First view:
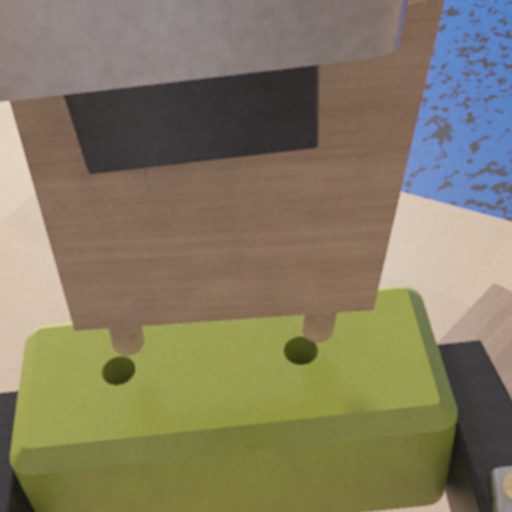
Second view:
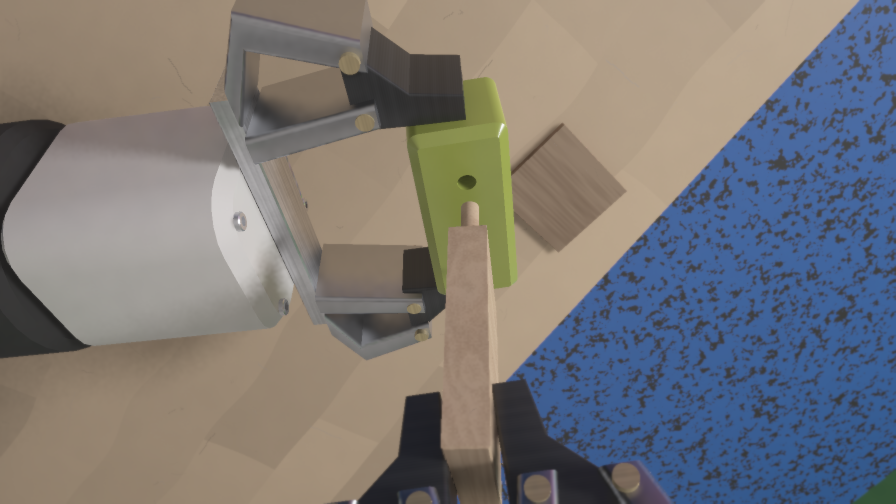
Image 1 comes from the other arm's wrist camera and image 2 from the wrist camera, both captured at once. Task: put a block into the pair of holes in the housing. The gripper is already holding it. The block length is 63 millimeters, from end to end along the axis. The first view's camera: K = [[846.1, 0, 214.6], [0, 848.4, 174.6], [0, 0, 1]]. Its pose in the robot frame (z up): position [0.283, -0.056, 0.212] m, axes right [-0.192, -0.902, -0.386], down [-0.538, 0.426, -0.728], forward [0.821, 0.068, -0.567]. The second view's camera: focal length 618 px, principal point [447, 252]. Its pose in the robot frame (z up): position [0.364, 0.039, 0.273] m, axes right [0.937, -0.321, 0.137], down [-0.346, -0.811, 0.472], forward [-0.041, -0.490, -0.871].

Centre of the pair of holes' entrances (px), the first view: [209, 360]
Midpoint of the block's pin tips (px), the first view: [223, 337]
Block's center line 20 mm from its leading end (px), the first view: [221, 250]
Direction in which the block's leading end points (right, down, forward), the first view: [0.02, 0.65, 0.76]
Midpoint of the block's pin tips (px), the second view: [474, 239]
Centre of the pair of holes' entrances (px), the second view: [471, 219]
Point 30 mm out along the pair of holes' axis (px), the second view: [486, 307]
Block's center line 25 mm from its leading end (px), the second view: [474, 319]
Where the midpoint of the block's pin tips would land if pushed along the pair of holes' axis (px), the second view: [472, 226]
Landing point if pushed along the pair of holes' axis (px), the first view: [226, 359]
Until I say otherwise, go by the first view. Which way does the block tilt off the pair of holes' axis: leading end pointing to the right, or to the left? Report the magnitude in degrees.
4 deg left
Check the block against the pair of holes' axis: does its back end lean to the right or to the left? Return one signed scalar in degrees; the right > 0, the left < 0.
4
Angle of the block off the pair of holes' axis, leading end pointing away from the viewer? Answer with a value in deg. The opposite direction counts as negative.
7
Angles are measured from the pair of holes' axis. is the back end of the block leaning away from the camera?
no
